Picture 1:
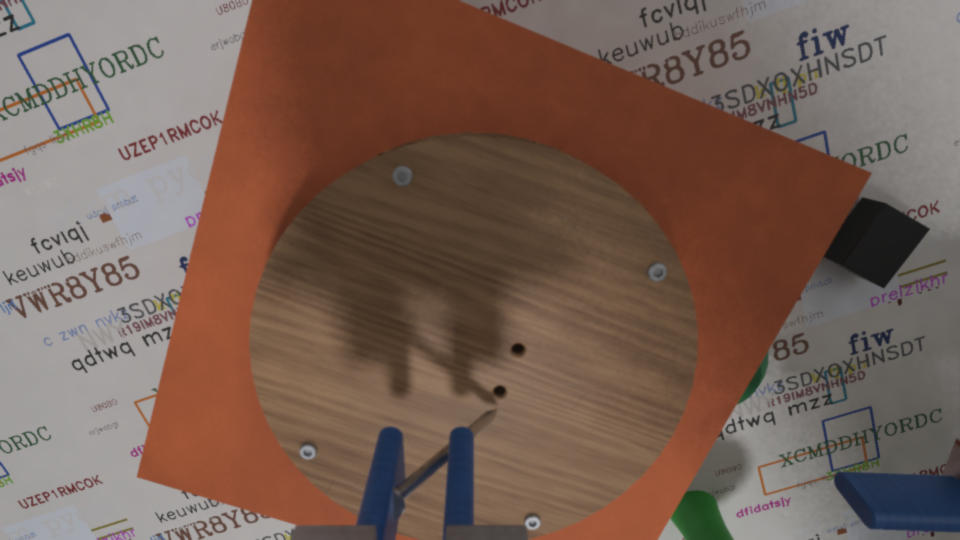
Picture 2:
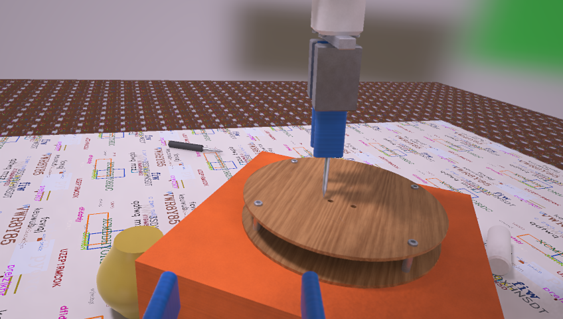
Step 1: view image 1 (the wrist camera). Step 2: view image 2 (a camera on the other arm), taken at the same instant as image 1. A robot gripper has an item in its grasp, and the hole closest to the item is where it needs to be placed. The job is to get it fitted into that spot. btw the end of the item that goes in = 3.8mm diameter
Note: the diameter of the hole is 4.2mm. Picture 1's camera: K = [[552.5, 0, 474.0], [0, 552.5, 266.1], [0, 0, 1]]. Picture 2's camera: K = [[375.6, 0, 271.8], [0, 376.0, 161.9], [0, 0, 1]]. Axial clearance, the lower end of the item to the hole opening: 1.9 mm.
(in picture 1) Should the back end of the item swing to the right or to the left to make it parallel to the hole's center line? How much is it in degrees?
30° right
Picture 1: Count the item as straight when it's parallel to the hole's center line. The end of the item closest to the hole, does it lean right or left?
It leans right.
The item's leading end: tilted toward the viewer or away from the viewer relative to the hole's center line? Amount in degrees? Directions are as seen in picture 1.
7° away
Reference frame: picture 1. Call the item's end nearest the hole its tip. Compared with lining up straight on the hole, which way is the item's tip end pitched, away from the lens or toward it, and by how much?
Away from the lens, 7°
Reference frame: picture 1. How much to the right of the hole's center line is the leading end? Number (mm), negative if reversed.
-1
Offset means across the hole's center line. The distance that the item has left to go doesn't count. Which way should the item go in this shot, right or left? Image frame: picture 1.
It should go right.
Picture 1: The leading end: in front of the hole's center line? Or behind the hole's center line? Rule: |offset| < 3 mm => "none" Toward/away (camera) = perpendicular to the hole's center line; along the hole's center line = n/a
behind
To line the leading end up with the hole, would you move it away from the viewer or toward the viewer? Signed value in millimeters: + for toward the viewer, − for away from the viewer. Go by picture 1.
+5
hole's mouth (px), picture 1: (499, 392)
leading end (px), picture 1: (497, 409)
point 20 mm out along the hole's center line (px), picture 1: (502, 426)
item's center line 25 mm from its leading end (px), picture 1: (456, 445)
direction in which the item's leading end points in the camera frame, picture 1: [0.51, -0.19, 0.84]
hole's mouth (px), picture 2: (330, 200)
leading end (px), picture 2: (323, 197)
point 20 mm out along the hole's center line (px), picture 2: (334, 174)
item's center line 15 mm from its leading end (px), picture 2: (325, 175)
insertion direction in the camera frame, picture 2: [-0.08, 0.92, 0.39]
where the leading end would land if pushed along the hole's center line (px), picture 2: (323, 199)
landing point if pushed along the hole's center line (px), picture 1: (496, 406)
